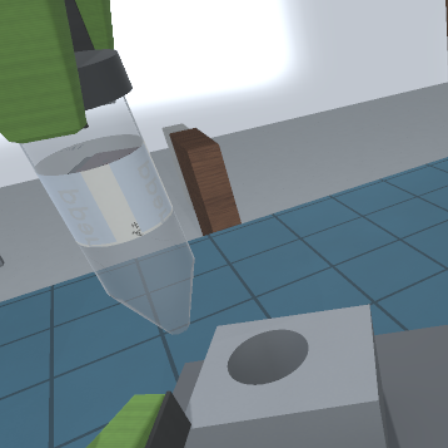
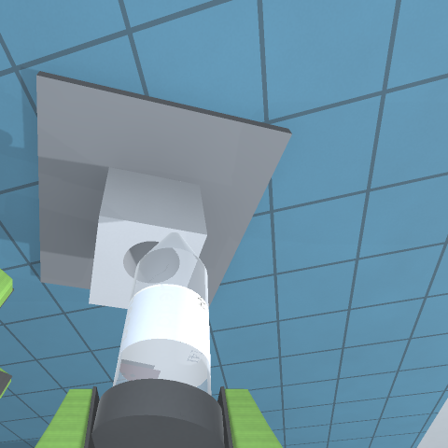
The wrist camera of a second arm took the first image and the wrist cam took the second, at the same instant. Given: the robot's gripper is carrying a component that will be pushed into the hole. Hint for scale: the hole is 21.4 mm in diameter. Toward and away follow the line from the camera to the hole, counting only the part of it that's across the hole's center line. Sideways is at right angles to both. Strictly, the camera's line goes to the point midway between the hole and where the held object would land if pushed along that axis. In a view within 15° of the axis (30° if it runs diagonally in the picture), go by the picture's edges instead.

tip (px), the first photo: [179, 327]
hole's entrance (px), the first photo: [268, 355]
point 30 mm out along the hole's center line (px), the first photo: [239, 257]
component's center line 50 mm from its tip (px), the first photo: [87, 145]
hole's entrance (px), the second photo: [151, 263]
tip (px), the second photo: [174, 238]
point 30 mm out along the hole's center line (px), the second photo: [150, 326]
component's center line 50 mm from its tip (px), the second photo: [163, 374]
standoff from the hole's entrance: 10.6 mm
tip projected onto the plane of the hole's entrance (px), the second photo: [173, 219]
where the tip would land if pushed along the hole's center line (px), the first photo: [191, 358]

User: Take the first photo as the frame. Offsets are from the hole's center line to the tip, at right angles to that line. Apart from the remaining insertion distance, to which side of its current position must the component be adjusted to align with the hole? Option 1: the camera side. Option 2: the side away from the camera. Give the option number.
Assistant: 1

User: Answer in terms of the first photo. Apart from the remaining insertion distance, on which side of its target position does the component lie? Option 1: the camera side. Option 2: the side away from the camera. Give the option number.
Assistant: 2

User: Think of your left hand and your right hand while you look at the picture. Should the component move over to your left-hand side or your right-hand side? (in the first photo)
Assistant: It should move over to the right-hand side.

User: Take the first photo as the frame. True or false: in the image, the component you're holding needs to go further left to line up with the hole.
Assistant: False

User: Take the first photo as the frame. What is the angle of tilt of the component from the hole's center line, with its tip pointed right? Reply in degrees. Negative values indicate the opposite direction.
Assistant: +3

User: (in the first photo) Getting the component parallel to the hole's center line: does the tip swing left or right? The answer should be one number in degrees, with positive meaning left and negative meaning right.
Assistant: +3

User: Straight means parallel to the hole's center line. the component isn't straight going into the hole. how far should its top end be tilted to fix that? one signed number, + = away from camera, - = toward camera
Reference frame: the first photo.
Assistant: +4°
